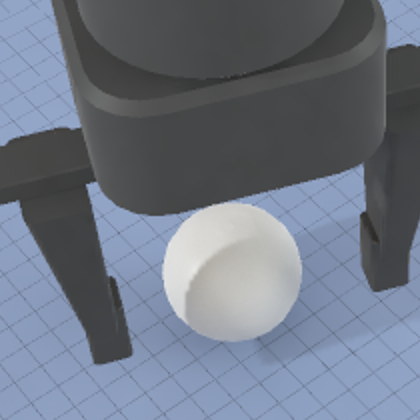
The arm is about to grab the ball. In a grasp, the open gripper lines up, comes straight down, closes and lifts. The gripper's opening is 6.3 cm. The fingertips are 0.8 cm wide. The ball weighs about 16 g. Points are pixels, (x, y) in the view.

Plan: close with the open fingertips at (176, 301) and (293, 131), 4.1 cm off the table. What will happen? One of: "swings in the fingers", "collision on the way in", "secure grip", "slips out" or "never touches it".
never touches it
